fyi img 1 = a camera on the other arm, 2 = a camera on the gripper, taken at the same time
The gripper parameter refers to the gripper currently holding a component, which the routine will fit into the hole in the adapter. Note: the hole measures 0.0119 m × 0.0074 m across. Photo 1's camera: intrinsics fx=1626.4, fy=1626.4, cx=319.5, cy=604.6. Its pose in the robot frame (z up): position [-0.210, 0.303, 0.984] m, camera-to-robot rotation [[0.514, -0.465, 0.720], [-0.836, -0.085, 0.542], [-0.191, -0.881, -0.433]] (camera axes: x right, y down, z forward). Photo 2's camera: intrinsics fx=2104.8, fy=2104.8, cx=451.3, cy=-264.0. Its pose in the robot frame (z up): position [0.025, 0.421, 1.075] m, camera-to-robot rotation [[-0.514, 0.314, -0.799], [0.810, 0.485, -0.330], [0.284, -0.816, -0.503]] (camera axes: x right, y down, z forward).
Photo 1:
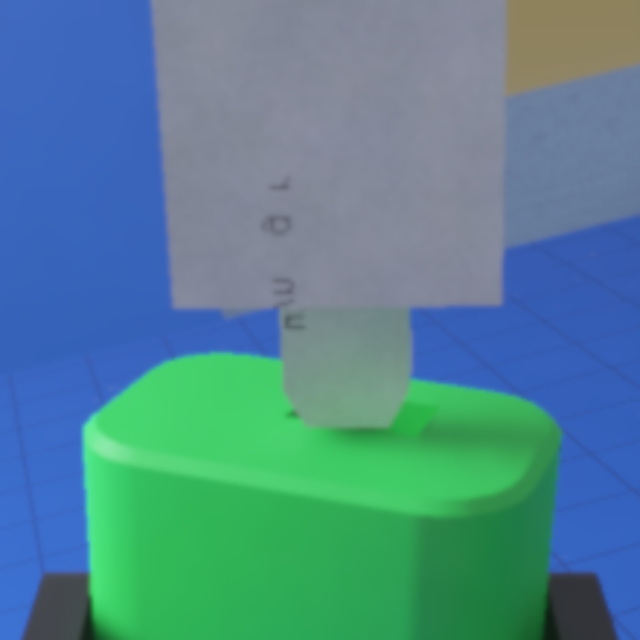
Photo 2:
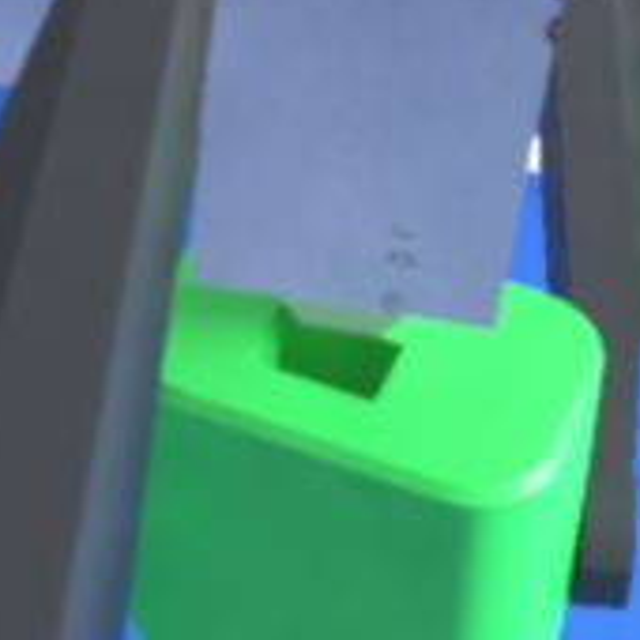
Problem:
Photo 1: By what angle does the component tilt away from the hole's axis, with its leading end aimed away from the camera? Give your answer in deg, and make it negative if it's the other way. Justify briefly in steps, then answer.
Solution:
Leading end at [349, 419]
30 mm back along its center line: [339, 47]
If it were straight, that would be at [360, 52]
The difference has a component of 5.5 px away from the camera
At about 2.45 px/mm, that's 5.5 / 2.45 = 2.2 mm
Its back end leans asin(2.2 / 30) = 4° that way, so its leading end points toward the camera
So: -4
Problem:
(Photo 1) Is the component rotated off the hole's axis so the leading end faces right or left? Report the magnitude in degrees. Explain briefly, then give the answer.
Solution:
Leading end at [349, 419]
30 mm back along its center line: [339, 47]
If it were straight, that would be at [360, 52]
The difference has a component of 21.0 px left
At about 13.08 px/mm, that's 21.0 / 13.08 = 1.6 mm
Its back end leans asin(1.6 / 30) = 3° that way, so its leading end points right
So: right, 3 degrees
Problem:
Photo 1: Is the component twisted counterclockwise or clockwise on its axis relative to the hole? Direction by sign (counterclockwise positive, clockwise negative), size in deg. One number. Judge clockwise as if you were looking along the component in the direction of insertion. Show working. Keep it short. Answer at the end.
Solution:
Across its leading end, its midline runs from [307, 419] to [390, 419]
Matched to the hole, that would run from [310, 416] to [388, 422]
So it's rolled about 15° counterclockwise
So: 15
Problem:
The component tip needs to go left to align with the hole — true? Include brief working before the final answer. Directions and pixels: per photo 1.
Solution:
Leading end at [349, 419], hole at [363, 411]
Gap along the axis ≈ 0.9 mm
Pushed straight in, it lands at [348, 429]
Its miss has a component of 13.8 px left
Scale that way ≈ 11.61 px/mm
Offset = 13.8 / 11.61 = 1.2 mm
So: no
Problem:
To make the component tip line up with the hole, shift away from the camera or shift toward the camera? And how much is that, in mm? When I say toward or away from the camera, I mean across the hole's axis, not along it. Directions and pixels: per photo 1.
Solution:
away, 4.1 mm
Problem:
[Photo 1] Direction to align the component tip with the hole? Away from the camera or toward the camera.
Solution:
away
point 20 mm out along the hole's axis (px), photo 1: [371, 182]
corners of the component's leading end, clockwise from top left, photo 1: [310, 412], [391, 412], [389, 426], [305, 427]
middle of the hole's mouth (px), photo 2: [326, 352]
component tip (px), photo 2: [345, 312]
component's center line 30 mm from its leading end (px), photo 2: [382, 55]
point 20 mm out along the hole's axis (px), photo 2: [338, 172]
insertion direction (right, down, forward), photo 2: [-0.08, 0.88, 0.48]
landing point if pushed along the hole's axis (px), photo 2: [344, 319]
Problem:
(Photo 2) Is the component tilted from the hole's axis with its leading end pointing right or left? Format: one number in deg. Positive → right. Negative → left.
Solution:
-3
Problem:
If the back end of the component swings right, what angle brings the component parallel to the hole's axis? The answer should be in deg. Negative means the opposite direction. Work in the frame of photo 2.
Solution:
-3
